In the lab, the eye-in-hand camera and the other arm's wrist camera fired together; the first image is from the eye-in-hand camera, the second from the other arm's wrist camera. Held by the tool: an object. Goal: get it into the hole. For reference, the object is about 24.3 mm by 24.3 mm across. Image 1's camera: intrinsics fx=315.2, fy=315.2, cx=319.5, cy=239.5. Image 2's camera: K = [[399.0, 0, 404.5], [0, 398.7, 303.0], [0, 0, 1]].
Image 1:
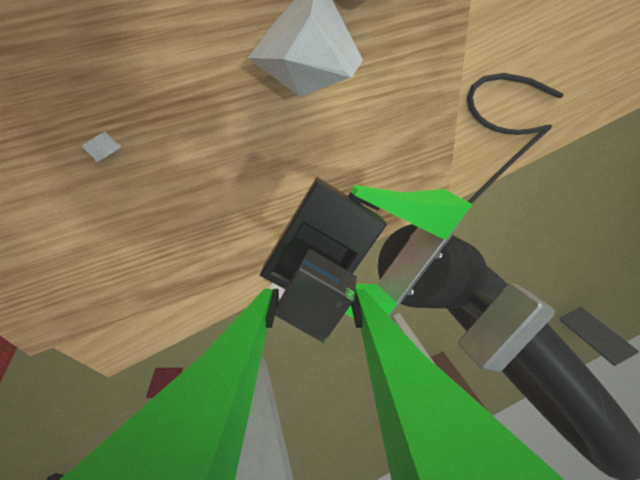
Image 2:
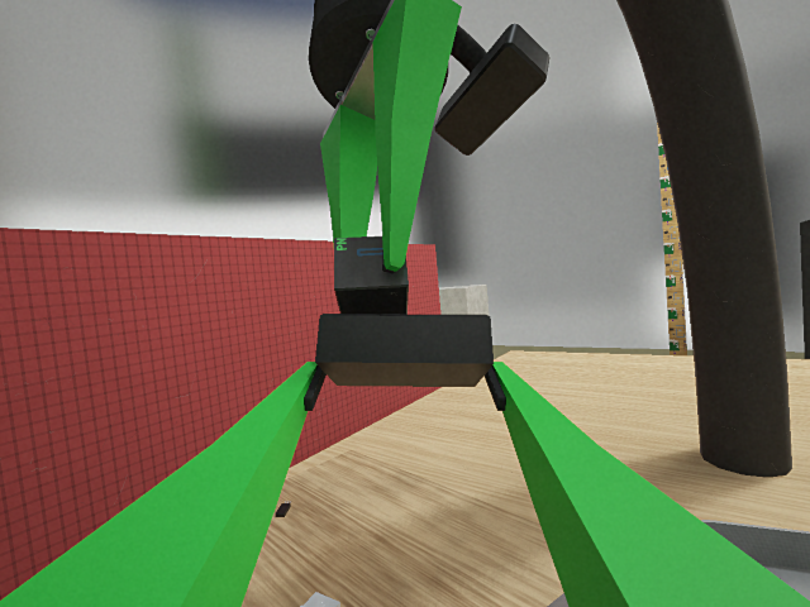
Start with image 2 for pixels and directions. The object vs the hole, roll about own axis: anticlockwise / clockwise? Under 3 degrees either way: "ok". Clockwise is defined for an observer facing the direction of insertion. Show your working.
Across its leading end, its midline runs from x=340, y=308 to x=406, y=304
Matched to the hole, that would run from x=340, y=309 to x=406, y=303
So it's rolled about 2° anticlockwise
=> ok
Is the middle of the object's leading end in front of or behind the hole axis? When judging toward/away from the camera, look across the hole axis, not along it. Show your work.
Image 2: leading end at x=373, y=306, hole at x=385, y=331
Image 1: leading end at x=320, y=282, hole at x=314, y=263
Let g be the gap along the axis, d the offset away from image 2's camera, and s the offset to the right in image 2
s ≈ -4.6 mm
In image 2 it looks 8.6 mm out along the axis: 0.95 g - 0.31 d - 0.01 s = 8.6
In image 1 it looks 2.7 mm across the axis (right is positive): -0.9 d + 0.44 s = 2.7
Solving: g = 7.3 mm, d = -5.2 mm
=> in front
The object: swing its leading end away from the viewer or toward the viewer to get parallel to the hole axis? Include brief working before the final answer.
Leading end at x=373, y=306
20 mm back along its center line: x=371, y=260
If it were straight, that would be at x=375, y=256
The difference has a component of 3.6 px away from the viewer
At about 1.29 px/mm, that's 3.6 / 1.29 = 2.8 mm
Its rear end leans asin(2.8 / 20) = 8° that way, so its leading end points toward the viewer
=> away
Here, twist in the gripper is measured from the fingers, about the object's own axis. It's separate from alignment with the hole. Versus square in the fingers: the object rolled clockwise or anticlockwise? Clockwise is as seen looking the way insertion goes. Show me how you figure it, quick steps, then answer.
Across its leading end, its midline runs from x=340, y=308 to x=406, y=304
Square in the fingers, that would run from x=342, y=300 to x=402, y=312
So it's rolled about 29° clockwise
=> clockwise
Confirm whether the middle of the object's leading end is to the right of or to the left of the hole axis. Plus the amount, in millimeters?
4.6 mm left
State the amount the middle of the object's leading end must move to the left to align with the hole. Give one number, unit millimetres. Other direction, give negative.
-4.6
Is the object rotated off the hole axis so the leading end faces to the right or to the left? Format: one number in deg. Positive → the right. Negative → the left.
+5
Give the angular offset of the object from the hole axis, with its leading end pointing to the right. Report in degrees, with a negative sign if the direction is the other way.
+5
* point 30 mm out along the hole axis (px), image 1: x=314, y=293
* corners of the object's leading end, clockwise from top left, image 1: x=310, y=249, x=355, y=276, x=329, y=313, x=286, y=289
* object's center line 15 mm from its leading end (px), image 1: x=314, y=298
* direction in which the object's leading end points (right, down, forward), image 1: [0.15, -0.32, 0.94]
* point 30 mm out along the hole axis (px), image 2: x=387, y=257
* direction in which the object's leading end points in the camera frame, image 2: [0.08, 0.86, -0.50]
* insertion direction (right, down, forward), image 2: [-0.01, 0.93, -0.38]
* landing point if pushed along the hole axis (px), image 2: x=372, y=326
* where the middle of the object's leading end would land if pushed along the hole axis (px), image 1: x=319, y=276
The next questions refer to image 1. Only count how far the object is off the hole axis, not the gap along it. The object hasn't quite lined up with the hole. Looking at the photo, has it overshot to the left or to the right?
It has overshot to the right.
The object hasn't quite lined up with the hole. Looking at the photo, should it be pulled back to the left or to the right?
It should be pulled back to the left.
